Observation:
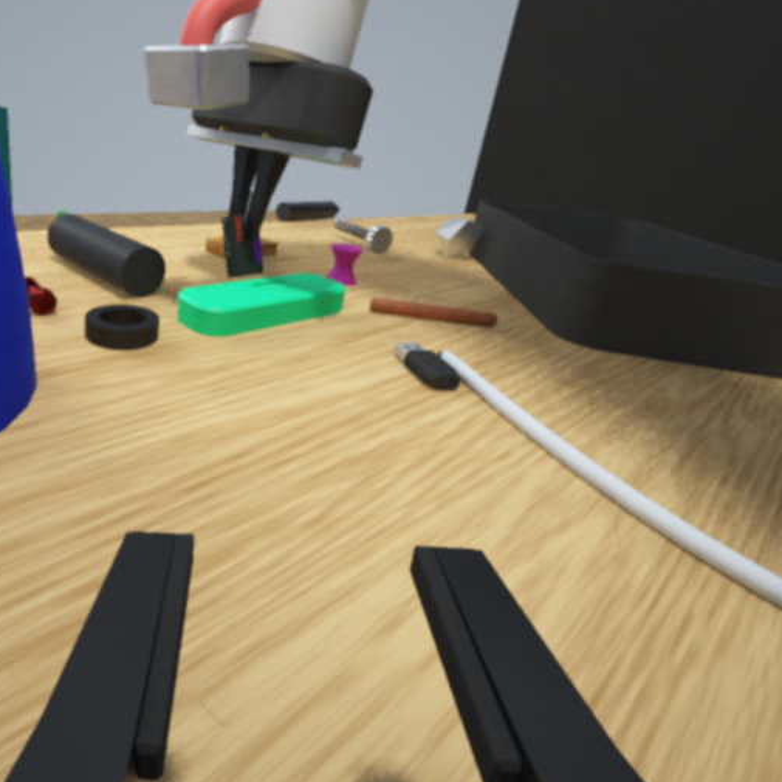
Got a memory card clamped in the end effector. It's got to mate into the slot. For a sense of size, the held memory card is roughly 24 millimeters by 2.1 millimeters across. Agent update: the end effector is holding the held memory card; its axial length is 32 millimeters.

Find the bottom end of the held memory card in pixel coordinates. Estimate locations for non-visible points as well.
[246, 275]
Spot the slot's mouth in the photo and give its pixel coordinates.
[269, 283]
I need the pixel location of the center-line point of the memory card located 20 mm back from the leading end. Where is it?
[242, 238]
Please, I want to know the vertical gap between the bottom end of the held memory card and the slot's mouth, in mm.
1.6 mm
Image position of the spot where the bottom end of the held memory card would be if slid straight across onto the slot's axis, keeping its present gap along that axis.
[269, 280]
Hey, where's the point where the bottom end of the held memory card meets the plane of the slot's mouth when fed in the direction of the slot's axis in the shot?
[245, 278]
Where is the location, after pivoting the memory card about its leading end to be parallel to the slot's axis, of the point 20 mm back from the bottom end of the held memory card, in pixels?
[250, 239]
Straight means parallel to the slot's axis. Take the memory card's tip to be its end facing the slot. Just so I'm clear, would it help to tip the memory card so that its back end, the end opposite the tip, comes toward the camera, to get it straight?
Yes
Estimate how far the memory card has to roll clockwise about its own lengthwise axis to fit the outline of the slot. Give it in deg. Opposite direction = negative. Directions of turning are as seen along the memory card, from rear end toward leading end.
0
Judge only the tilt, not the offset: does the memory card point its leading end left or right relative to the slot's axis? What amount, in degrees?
right, 13 deg
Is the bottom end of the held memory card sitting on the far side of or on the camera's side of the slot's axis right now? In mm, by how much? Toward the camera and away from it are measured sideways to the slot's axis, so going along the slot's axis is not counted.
Can't tell exactly from this view: somewhere between 0.0 mm and 13.0 mm to the far side. A closer look or another angle would help.
